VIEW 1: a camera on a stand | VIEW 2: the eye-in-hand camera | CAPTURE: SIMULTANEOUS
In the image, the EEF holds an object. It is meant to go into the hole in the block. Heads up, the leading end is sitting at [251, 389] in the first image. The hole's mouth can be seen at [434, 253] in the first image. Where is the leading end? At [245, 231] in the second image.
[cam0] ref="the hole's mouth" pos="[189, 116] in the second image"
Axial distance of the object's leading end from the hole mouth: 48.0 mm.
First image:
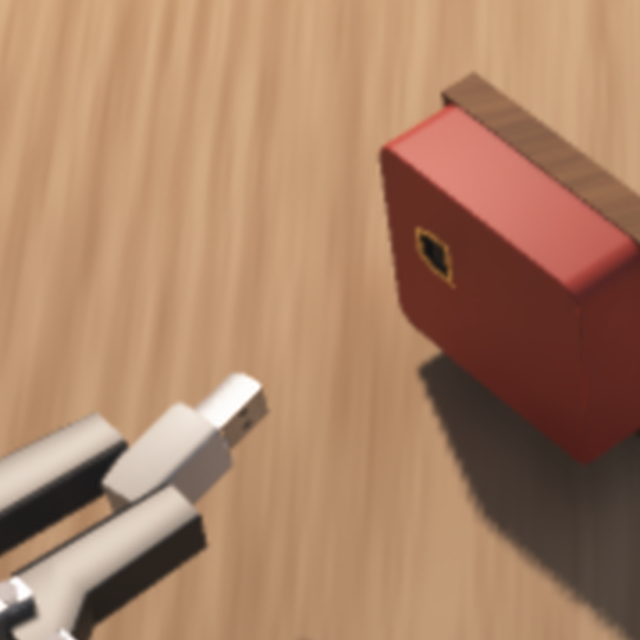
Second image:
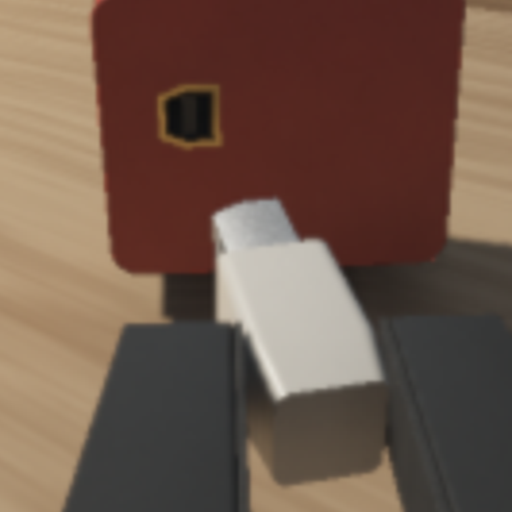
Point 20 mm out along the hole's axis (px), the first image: [352, 306]
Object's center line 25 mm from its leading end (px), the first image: [157, 481]
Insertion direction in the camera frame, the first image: [0.71, -0.52, 0.48]
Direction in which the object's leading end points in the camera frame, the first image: [0.59, -0.66, 0.47]
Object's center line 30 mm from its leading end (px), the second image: [321, 412]
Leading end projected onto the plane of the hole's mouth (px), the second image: [227, 97]
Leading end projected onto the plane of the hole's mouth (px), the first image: [453, 259]
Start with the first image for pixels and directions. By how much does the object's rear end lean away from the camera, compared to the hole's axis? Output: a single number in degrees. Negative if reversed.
-1
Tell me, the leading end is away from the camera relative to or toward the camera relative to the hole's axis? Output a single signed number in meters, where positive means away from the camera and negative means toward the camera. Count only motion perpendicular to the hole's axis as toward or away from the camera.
-0.0062
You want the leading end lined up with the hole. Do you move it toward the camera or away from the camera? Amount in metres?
Away, 0.0062 m
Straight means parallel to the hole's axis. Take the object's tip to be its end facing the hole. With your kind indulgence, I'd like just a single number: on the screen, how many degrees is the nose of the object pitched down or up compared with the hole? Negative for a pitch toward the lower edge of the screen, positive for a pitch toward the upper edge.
+11°
